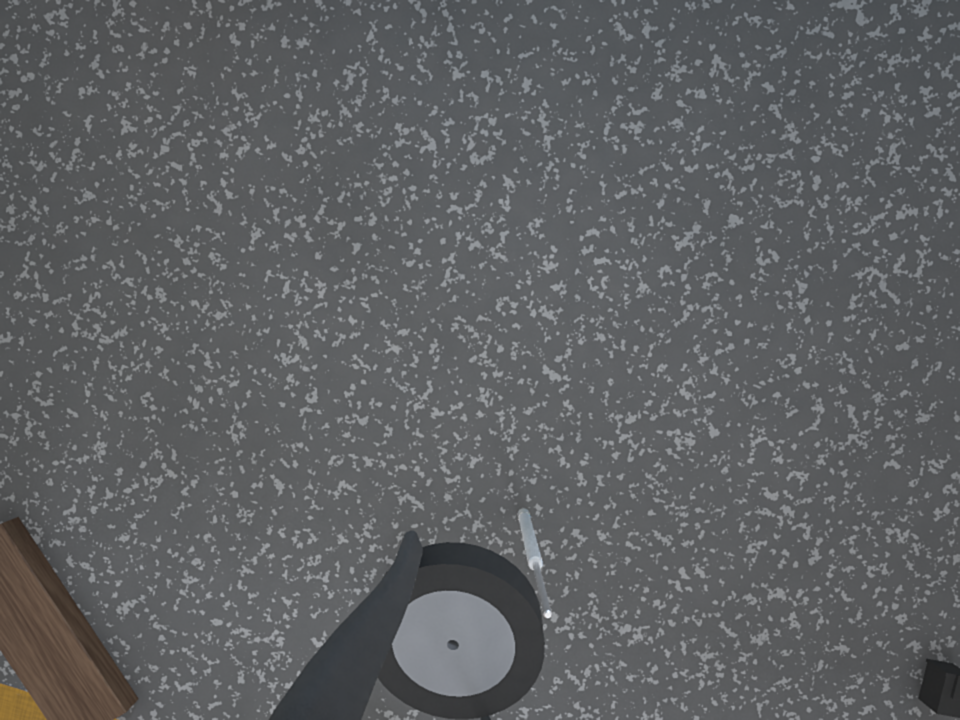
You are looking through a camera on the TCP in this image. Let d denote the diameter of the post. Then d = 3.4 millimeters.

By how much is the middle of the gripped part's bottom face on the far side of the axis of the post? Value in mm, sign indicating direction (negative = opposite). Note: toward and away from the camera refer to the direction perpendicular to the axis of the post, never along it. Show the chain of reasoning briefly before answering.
Leading end at (456, 616), post at (547, 615)
Gap along the axis ≈ 33.6 mm
Pushed straight on, it lands at (461, 560)
Its miss has a component of 62.2 px toward the camera
Scale that way ≈ 2.4 px/mm
Offset = 62.2 / 2.4 = 25.9 mm
=> -25.9
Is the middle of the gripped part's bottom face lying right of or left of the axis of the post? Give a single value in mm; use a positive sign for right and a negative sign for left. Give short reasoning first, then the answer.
Leading end at (456, 616), post at (547, 615)
Gap along the axis ≈ 33.6 mm
Pushed straight on, it lands at (461, 560)
Its miss has a component of 80.8 px left
Scale that way ≈ 2.48 px/mm
Offset = 80.8 / 2.48 = 32.6 mm
=> -32.6
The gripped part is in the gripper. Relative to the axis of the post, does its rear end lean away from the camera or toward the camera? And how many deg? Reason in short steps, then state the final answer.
Leading end at (456, 616)
10 mm back along its center line: (453, 642)
If it were straight, that would be at (454, 638)
The difference has a component of 4.2 px away from the camera
At about 3.22 px/mm, that's 4.2 / 3.22 = 1.3 mm
Its rear end leans asin(1.3 / 10) = 7° that way, so its leading end points toward the camera
=> away, 7°
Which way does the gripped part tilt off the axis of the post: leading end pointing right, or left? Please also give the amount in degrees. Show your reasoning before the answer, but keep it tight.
Leading end at (456, 616)
10 mm back along its center line: (453, 642)
If it were straight, that would be at (454, 638)
The difference has a component of 2.3 px left
At about 3.33 px/mm, that's 2.3 / 3.33 = 0.7 mm
Its rear end leans asin(0.7 / 10) = 4° that way, so its leading end points right
=> right, 4°
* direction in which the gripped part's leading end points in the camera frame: [0.07, -0.19, 0.98]
